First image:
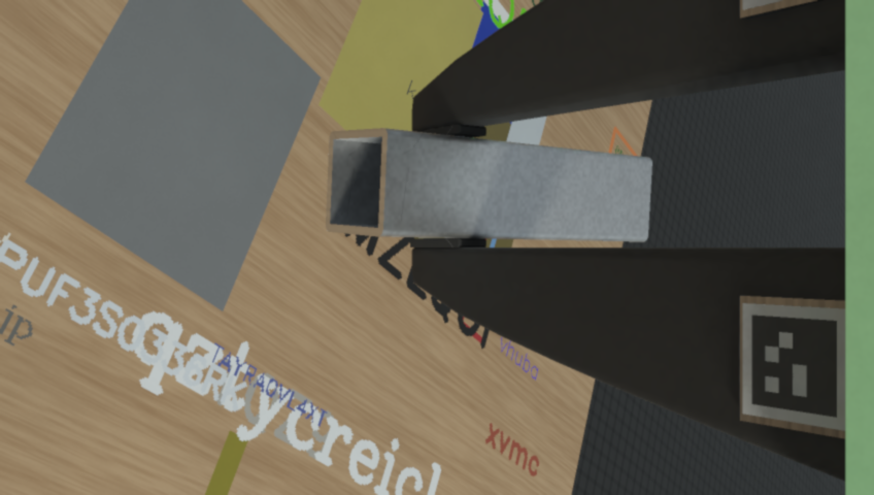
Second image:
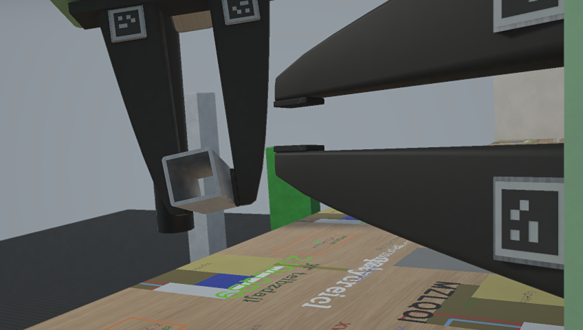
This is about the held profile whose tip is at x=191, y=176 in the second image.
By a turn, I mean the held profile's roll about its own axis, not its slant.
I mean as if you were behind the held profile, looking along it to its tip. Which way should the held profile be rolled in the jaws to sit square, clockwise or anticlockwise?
Anticlockwise
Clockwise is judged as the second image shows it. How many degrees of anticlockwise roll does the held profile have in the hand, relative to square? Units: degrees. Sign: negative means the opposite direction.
+4
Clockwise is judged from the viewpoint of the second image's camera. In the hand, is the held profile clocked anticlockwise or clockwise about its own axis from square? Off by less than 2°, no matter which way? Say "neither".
Anticlockwise
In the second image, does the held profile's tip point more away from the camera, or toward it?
Toward
